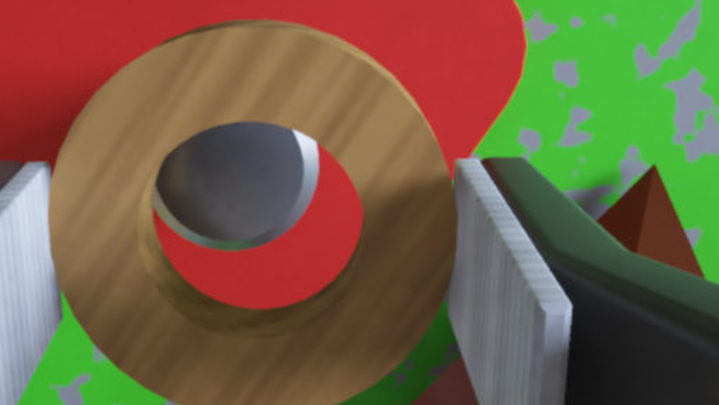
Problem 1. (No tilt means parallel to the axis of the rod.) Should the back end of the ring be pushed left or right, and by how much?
Right, 2°
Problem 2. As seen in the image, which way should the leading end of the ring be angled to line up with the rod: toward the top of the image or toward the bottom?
bottom
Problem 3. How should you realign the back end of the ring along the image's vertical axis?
Tilt it up
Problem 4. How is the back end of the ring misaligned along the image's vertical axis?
Tilted down
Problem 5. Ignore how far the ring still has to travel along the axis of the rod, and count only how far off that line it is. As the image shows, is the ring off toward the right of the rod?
Yes
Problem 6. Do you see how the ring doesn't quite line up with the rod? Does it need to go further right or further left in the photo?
It needs to go further left.
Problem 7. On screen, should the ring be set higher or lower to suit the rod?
higher
